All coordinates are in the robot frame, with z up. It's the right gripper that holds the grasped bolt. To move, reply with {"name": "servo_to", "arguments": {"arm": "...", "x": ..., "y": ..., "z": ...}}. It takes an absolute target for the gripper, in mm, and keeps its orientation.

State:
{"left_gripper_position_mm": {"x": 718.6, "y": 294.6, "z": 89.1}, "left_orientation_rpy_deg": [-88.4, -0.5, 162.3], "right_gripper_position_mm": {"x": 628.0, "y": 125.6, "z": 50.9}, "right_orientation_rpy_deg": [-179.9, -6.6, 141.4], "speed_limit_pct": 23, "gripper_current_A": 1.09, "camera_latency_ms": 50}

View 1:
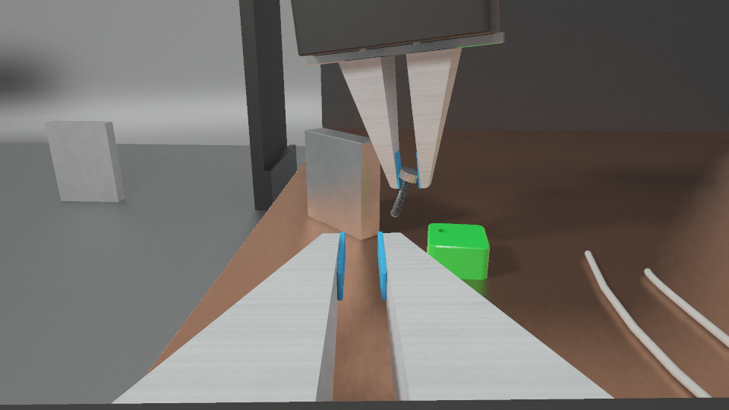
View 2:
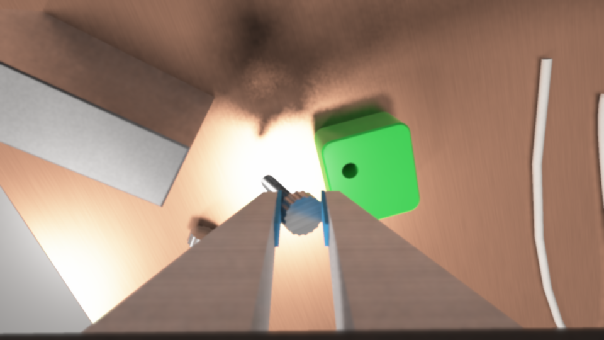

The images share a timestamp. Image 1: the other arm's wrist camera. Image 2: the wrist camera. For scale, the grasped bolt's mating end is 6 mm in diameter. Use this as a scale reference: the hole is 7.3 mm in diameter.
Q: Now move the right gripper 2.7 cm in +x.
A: {"name": "servo_to", "arguments": {"arm": "right", "x": 655.0, "y": 125.6, "z": 50.9}}
